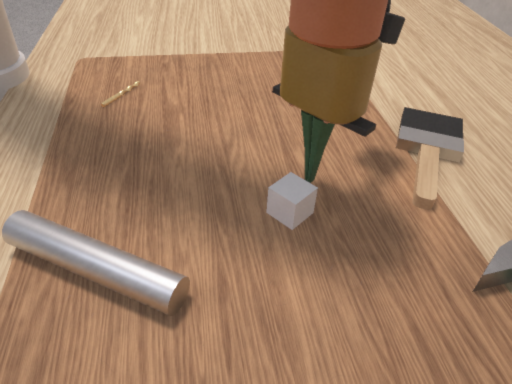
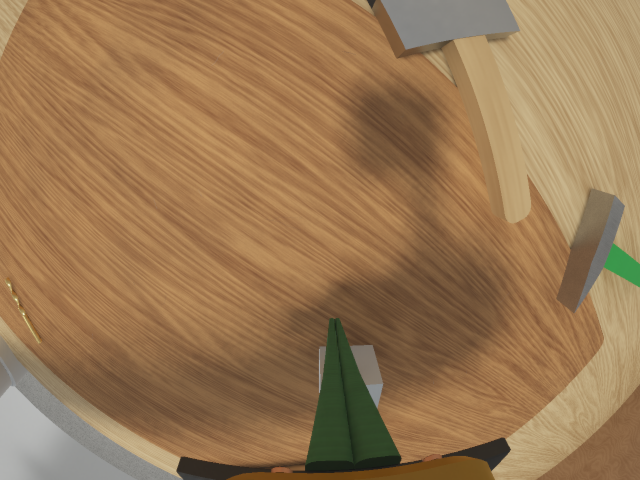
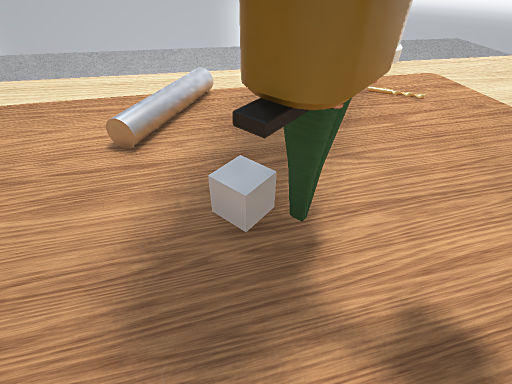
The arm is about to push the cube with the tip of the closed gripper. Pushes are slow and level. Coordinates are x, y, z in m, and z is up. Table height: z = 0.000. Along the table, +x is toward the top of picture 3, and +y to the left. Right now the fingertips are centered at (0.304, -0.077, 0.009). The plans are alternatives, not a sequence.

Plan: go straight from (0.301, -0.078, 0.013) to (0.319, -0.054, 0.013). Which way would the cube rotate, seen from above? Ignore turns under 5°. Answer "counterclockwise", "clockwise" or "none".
counterclockwise

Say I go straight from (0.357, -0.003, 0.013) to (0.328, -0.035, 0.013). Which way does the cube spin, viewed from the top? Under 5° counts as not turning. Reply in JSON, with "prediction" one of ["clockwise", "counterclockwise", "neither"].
{"prediction": "neither"}

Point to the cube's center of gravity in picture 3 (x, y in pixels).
(243, 192)
